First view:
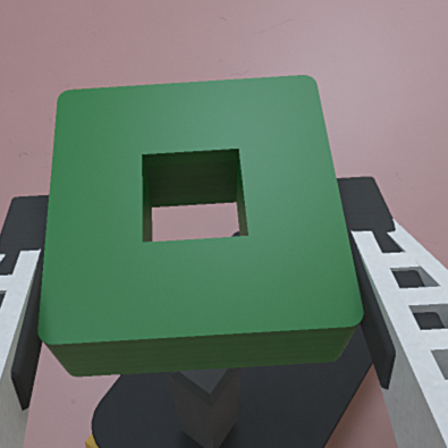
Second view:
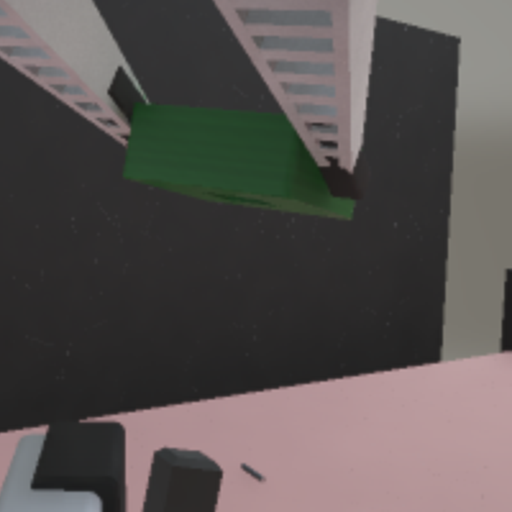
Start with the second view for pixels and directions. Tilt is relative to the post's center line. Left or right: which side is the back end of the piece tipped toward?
Left

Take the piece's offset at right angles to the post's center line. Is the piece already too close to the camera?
No

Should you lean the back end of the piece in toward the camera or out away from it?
away
